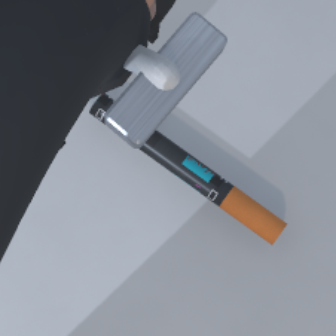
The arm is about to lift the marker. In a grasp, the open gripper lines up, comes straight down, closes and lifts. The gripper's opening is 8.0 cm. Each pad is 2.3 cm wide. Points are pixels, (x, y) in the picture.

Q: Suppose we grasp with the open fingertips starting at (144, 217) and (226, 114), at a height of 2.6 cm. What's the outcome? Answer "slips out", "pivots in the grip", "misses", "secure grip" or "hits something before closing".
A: misses
